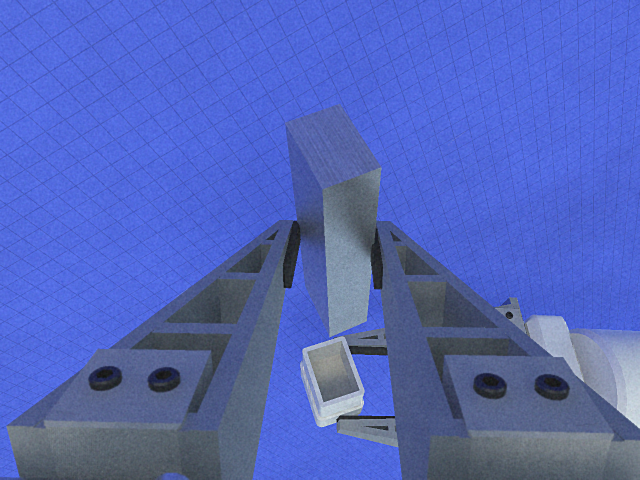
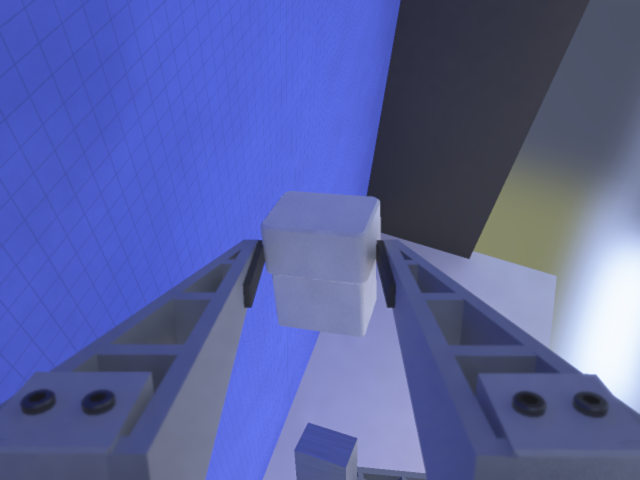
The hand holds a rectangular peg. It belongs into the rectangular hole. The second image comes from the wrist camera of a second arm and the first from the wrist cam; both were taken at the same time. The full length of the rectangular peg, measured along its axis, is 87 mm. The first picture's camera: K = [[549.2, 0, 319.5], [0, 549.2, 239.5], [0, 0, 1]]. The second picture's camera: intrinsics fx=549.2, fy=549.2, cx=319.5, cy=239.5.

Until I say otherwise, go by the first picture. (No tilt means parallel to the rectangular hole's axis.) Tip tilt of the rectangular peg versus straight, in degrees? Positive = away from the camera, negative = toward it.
-2°

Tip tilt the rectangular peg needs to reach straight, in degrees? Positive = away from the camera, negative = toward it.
+2°

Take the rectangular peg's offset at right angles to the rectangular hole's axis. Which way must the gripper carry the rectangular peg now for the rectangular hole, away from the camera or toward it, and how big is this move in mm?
Toward the camera, 4.4 mm.

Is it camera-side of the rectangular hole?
No.

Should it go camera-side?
Yes.

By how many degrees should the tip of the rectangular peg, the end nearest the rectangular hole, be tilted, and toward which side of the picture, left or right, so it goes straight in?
3° to the left

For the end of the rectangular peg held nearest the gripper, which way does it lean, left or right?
left

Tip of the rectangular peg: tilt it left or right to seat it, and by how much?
Left by 3°

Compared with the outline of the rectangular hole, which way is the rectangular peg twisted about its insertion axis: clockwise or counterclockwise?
It's twisted counterclockwise.

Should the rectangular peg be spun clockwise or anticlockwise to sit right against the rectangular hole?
clockwise

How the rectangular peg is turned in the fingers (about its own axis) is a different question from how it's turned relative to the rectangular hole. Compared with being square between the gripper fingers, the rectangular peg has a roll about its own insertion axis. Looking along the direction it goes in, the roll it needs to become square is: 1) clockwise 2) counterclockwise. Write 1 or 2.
1

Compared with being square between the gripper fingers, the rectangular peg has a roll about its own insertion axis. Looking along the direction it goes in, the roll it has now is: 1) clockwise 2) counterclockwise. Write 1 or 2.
2

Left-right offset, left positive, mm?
1.9 mm

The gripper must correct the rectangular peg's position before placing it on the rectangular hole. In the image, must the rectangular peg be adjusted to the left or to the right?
To the right
